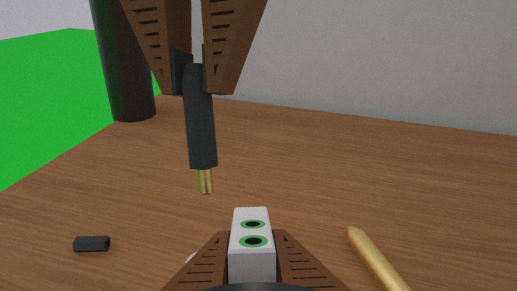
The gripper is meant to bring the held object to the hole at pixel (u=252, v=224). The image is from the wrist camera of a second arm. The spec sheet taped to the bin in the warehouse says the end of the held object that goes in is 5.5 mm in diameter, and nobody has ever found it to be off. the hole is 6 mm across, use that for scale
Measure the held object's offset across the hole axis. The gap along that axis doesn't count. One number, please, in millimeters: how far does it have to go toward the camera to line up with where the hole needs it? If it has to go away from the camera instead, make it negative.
+6 mm
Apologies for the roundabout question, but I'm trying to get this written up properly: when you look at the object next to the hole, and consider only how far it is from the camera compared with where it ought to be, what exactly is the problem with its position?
It's too far from the camera
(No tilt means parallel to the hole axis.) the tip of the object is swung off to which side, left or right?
right
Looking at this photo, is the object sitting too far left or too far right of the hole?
It's sitting too far left.
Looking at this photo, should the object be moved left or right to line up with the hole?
It should be moved right.
